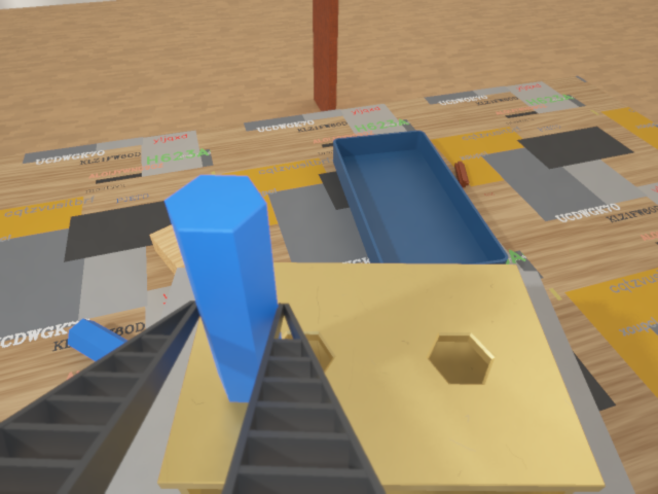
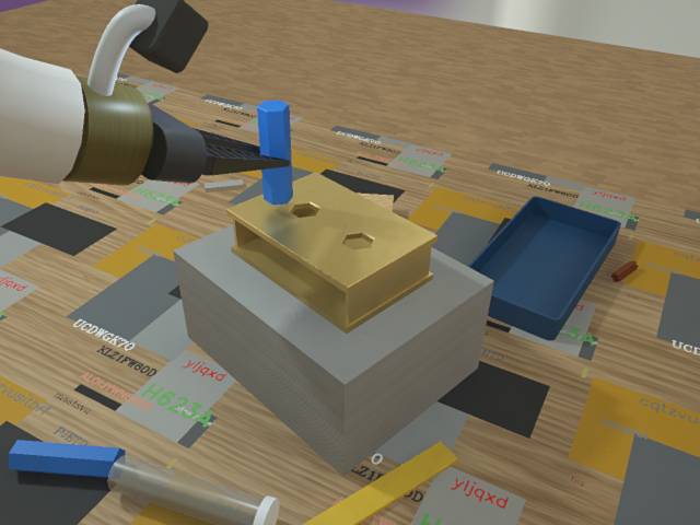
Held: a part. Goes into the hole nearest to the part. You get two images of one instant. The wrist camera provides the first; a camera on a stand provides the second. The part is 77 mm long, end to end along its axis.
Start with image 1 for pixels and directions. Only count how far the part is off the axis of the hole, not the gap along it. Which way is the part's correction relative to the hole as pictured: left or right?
Right
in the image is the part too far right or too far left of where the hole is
too far left
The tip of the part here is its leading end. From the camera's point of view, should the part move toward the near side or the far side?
Toward the far side.
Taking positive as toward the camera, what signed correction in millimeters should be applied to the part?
-10 mm
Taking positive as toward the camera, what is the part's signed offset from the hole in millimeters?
+10 mm
